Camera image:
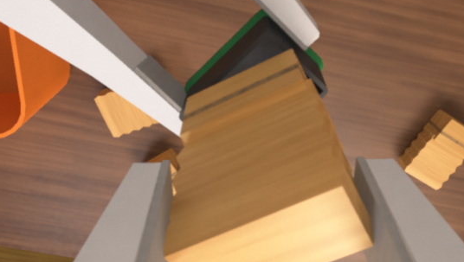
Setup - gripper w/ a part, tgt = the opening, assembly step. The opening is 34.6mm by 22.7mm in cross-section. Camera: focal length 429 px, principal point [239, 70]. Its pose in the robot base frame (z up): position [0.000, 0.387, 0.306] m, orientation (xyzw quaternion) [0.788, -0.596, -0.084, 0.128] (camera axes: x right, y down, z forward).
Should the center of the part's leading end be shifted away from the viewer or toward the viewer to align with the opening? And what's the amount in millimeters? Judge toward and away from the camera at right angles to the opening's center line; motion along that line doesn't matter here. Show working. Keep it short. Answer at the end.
Tip at [254, 100], opening at [251, 104]
Gap along the axis ≈ 2.5 mm
Pushed straight in, it lands at [254, 96]
Its miss has a component of 7.9 px toward the viewer
Scale that way ≈ 3.17 px/mm
Offset = 7.9 / 3.17 = 2.5 mm
=> away, 2.5 mm

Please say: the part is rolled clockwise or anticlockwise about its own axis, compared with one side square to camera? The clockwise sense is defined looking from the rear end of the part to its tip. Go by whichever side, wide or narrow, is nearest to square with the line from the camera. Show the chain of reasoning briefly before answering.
Across its tip, its midline runs from [207, 121] to [303, 77]
Square to the camera, that would run from [201, 104] to [308, 95]
So it's rolled about 22° anticlockwise
=> anticlockwise

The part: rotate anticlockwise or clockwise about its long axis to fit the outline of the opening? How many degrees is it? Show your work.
Across its tip, its midline runs from [207, 121] to [303, 77]
Matched to the opening, that would run from [218, 133] to [294, 64]
So it's rolled about 19° clockwise
=> anticlockwise, 19°

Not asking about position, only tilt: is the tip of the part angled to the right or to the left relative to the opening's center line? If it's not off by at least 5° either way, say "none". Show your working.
Tip at [254, 100]
50 mm back along its center line: [267, 237]
If it were straight, that would be at [252, 226]
The difference has a component of 14.8 px to the right
At about 5.83 px/mm, that's 14.8 / 5.83 = 2.5 mm
Its rear end leans asin(2.5 / 50) = 3° that way, so its tip points to the left
=> none

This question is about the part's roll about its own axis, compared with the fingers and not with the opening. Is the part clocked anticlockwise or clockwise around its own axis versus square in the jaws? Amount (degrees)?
anticlockwise, 27°

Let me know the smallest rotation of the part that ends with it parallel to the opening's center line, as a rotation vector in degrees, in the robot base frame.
[-4, 2, 0]

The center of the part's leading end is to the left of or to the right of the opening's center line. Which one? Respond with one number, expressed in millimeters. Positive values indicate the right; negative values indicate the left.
0.8

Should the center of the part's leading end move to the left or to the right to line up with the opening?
left

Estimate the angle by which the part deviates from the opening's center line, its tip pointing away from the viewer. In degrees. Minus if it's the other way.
-3

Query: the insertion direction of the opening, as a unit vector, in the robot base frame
[0.08, -0.04, -1.00]
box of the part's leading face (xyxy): [191, 49, 317, 146]
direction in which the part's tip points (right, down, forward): [-0.01, -0.41, 0.91]
